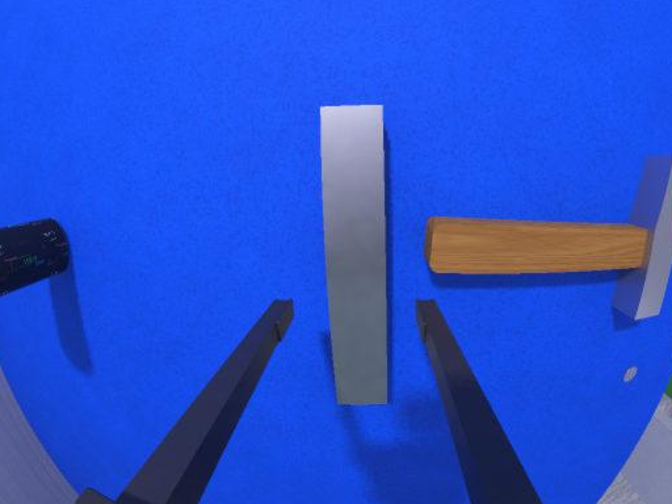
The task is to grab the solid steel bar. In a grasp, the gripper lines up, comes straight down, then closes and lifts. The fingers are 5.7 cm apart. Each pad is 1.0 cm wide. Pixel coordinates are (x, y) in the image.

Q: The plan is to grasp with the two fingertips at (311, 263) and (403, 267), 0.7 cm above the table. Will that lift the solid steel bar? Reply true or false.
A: true
